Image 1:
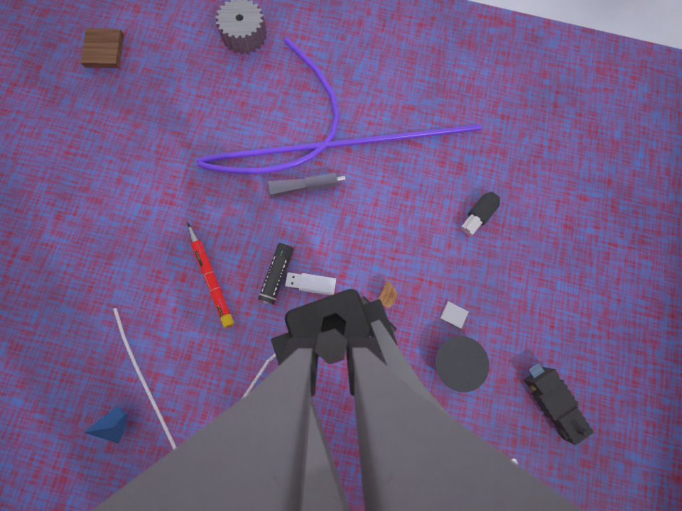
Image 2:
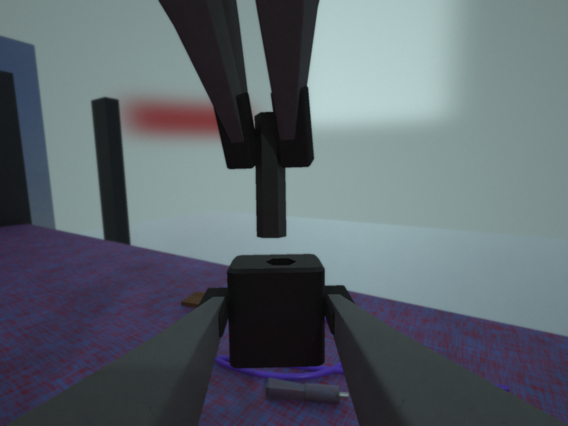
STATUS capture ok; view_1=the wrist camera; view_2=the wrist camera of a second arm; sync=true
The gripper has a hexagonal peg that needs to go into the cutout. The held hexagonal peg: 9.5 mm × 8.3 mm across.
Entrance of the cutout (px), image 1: (333, 326)
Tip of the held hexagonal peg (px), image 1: (334, 351)
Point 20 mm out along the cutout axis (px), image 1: (333, 323)
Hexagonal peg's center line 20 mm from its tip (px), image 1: (332, 348)
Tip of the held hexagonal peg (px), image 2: (271, 236)
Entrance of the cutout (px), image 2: (281, 261)
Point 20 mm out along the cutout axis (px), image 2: (280, 205)
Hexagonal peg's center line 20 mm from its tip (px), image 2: (270, 174)
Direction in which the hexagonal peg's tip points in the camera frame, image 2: [0.02, 1.00, 0.03]
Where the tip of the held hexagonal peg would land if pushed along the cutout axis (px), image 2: (272, 269)
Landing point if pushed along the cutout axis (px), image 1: (334, 350)
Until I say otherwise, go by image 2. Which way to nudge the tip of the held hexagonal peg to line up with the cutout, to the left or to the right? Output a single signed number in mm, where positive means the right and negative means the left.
+3
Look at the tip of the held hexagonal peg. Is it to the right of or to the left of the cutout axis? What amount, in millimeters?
3 mm left
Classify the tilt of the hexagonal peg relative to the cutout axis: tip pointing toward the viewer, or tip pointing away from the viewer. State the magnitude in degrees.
3° toward
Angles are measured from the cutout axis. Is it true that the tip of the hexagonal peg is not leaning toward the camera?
No
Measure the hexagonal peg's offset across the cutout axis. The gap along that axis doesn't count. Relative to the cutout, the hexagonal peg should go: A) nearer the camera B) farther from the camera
B
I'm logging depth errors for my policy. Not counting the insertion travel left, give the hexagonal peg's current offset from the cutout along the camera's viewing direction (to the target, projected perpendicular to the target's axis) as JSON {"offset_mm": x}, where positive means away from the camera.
{"offset_mm": -9}
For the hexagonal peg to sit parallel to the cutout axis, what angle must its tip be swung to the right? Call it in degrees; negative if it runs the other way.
0
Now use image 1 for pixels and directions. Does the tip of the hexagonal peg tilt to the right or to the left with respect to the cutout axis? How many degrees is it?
1° right
